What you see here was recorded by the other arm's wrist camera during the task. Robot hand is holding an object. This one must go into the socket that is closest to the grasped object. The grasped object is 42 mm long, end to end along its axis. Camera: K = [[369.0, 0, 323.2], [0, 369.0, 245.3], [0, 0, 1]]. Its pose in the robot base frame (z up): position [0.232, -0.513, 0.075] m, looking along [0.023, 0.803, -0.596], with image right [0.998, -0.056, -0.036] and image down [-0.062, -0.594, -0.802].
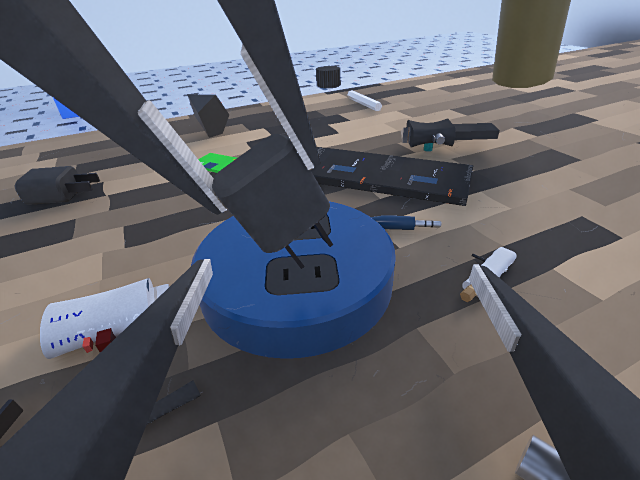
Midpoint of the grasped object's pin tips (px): [314, 253]
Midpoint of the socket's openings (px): [301, 273]
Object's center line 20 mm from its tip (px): [286, 214]
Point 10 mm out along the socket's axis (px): [299, 253]
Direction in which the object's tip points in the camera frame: [0.43, 0.65, 0.63]
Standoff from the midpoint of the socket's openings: 15.1 mm
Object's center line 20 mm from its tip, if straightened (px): [311, 204]
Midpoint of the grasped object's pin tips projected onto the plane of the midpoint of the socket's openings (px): [316, 284]
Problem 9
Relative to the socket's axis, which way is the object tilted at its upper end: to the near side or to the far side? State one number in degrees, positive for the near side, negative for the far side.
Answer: 5
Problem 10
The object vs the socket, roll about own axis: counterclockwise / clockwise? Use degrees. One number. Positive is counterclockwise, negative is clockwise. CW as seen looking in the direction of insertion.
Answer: 22
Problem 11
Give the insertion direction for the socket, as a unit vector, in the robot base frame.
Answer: [0.00, 0.00, -1.00]
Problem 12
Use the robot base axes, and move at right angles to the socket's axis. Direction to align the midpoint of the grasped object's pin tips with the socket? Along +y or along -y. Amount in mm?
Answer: 7.1 mm +y
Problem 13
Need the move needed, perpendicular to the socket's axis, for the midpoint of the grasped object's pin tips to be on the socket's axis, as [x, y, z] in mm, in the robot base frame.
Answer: [-5.5, 7.1, 0.0]
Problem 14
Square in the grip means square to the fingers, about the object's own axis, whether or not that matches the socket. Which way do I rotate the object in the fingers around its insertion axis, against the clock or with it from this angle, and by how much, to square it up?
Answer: With the clock, 21°
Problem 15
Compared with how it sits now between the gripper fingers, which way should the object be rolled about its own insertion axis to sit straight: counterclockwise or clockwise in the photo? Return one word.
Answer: clockwise
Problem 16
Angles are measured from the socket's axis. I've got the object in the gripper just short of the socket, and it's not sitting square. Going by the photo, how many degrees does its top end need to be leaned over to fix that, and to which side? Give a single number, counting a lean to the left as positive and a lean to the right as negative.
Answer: -24°
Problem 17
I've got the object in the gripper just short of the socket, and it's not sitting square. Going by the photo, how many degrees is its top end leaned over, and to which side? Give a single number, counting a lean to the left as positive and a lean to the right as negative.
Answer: 24°
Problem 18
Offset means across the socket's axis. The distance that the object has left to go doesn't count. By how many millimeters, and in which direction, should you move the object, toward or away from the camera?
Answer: 7.2 mm away from the camera
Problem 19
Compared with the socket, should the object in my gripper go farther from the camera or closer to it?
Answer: It should go farther from the camera.
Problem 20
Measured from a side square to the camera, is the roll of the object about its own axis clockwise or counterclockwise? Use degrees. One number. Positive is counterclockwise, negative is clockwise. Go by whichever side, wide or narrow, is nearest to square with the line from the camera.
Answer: 3
